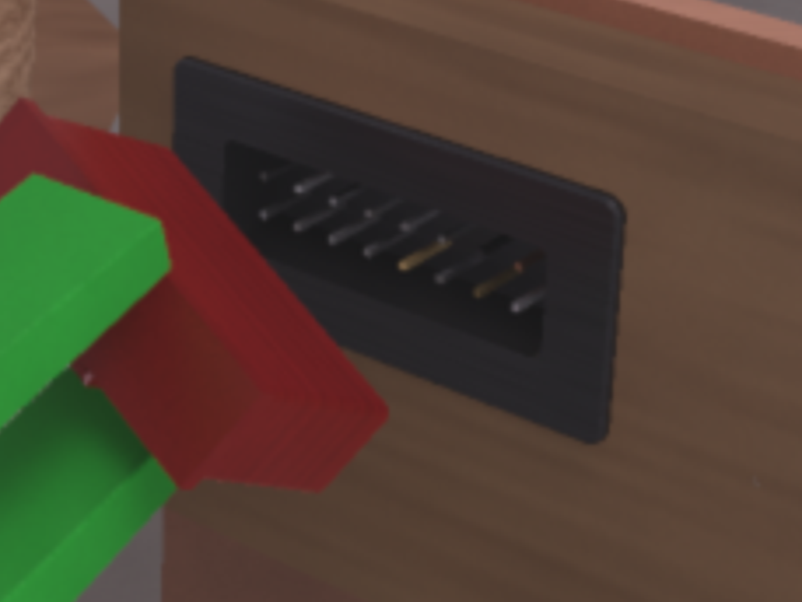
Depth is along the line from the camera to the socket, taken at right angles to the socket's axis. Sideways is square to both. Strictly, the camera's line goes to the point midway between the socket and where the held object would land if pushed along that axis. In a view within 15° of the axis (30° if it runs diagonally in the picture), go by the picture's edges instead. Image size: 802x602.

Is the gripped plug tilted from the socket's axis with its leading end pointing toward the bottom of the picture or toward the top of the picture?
down
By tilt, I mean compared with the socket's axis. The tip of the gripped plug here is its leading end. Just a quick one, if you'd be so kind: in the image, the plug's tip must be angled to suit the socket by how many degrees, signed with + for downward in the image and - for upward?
-21°
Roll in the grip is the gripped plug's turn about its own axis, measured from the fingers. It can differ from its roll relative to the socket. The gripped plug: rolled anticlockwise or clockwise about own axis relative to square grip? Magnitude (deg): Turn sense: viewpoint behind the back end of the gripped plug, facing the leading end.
clockwise, 25 deg
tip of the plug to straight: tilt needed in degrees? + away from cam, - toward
-18°
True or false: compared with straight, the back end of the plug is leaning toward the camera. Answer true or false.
true
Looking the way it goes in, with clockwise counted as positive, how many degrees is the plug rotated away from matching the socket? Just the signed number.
+26
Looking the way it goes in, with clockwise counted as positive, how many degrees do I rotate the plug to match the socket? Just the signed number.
-26
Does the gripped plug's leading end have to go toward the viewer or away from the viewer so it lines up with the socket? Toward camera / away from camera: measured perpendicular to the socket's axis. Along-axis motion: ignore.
toward
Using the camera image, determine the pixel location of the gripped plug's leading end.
(239, 314)
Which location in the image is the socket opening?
(376, 245)
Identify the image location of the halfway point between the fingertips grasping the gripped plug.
(122, 314)
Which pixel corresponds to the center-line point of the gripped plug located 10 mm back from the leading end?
(178, 302)
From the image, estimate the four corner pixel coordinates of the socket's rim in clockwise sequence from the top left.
(224, 136), (548, 249), (540, 361), (221, 241)
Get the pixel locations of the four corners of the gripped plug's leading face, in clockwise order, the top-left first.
(165, 142), (395, 412), (318, 498), (97, 224)
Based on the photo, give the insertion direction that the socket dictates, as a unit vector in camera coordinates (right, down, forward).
[0.72, -0.28, 0.63]
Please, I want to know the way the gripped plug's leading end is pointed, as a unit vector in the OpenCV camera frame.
[0.66, 0.18, 0.73]
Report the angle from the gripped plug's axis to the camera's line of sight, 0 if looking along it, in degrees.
34 deg
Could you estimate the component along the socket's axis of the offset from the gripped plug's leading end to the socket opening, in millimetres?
16.5 mm
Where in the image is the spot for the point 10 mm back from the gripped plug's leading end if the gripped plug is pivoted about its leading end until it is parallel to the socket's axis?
(170, 352)
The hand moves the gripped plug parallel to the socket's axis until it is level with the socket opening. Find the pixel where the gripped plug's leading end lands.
(345, 255)
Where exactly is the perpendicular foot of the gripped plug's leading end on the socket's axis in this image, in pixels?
(269, 304)
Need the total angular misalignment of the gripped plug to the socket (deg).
28 deg
